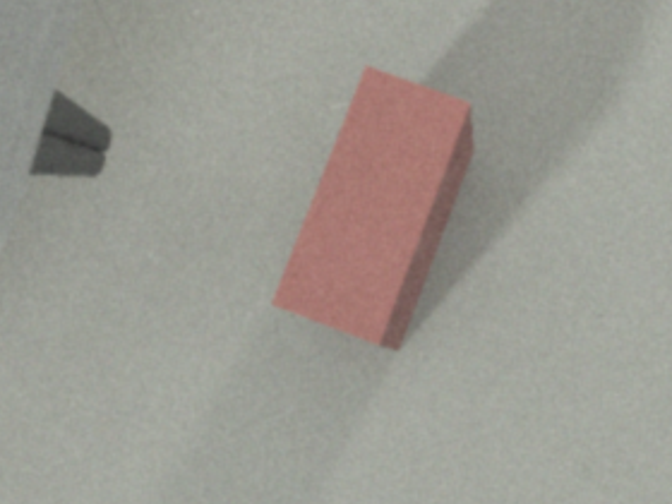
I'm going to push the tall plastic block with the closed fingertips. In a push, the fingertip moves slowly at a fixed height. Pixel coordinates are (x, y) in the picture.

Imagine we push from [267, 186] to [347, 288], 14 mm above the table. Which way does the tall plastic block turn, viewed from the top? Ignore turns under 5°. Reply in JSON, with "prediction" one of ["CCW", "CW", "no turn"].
{"prediction": "CCW"}
